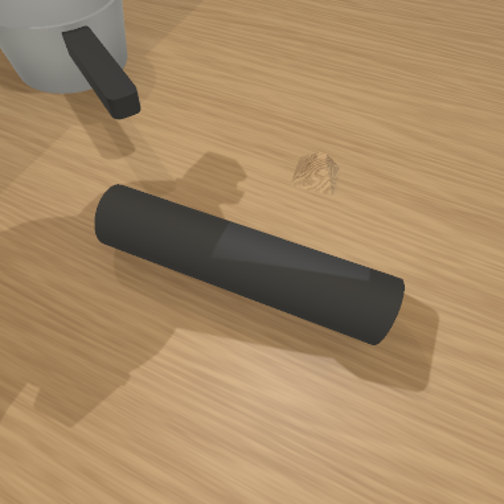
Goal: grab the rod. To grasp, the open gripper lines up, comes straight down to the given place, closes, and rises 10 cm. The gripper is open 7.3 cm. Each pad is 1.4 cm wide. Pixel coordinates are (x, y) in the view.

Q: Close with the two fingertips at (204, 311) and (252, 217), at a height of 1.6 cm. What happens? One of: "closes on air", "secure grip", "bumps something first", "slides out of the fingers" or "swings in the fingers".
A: secure grip
